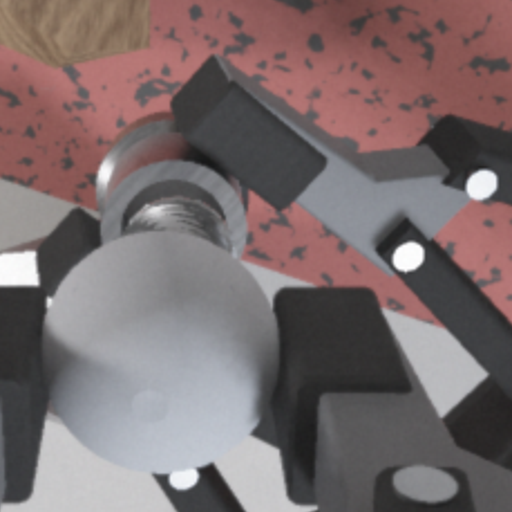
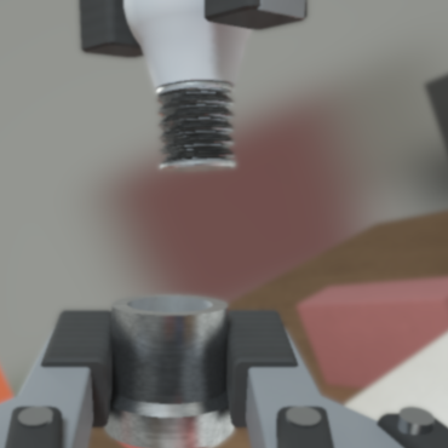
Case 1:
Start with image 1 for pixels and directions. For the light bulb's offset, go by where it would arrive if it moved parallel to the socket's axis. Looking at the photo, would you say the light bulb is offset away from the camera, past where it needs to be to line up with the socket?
No
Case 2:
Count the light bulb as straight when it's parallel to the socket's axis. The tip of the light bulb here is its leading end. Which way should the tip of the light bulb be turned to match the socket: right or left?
Left
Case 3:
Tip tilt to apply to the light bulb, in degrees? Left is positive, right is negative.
+4°
